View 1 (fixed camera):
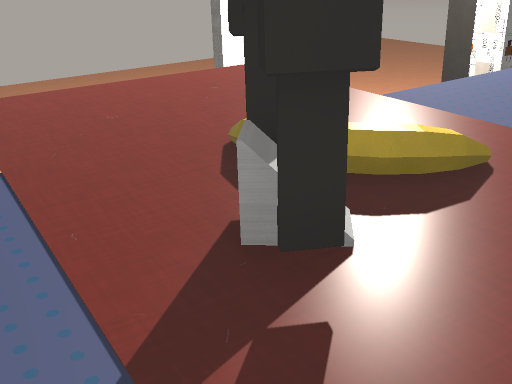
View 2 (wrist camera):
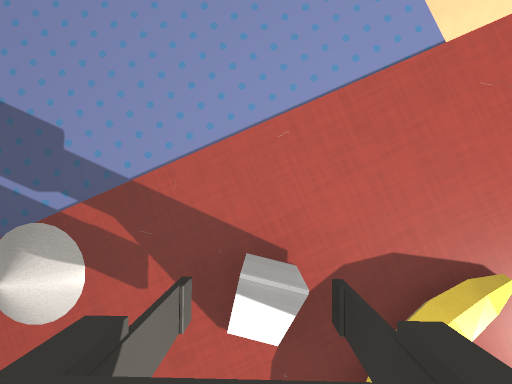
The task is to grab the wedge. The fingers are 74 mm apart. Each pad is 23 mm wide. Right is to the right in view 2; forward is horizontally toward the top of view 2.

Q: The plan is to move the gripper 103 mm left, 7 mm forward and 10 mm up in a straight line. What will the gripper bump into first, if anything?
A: The wedge
